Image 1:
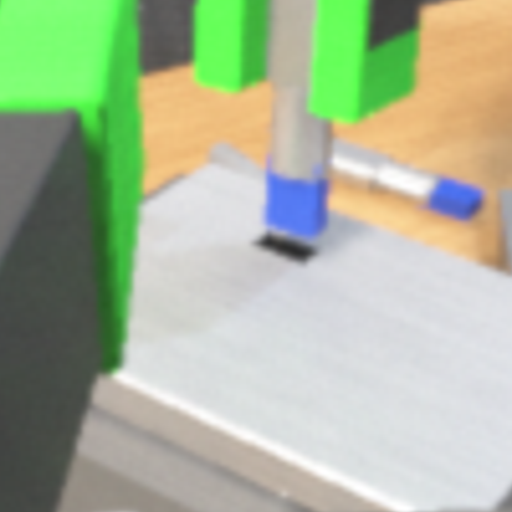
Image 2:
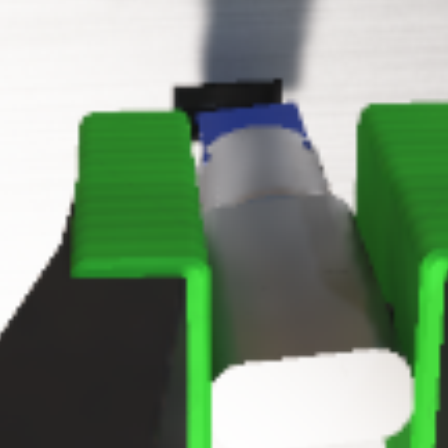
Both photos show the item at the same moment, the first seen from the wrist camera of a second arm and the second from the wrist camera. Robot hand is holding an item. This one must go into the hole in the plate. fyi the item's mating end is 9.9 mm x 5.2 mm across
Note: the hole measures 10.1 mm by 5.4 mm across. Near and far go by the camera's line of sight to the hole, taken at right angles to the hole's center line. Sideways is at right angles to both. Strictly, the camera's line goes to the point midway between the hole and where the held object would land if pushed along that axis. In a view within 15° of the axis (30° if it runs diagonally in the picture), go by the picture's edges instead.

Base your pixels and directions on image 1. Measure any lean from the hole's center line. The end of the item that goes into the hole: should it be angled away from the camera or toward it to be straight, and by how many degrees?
Away from the camera, 6.7°
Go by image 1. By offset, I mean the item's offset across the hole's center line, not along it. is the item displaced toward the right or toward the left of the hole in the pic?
toward the right
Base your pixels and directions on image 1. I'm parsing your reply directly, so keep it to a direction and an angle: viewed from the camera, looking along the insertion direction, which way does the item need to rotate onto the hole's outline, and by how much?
clockwise 5.5°
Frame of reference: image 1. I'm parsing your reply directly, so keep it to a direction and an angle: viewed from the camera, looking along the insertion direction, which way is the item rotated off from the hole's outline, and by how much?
counterclockwise 5.5°
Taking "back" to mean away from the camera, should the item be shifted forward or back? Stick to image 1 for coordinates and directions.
back
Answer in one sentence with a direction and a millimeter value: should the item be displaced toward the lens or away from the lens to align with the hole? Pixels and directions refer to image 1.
It should be displaced 1 mm away from the lens.
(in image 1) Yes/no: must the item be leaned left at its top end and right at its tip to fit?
no
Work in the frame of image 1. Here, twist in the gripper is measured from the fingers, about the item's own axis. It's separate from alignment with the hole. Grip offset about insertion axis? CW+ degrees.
-5.5°
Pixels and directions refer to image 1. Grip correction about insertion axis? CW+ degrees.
+5.5°
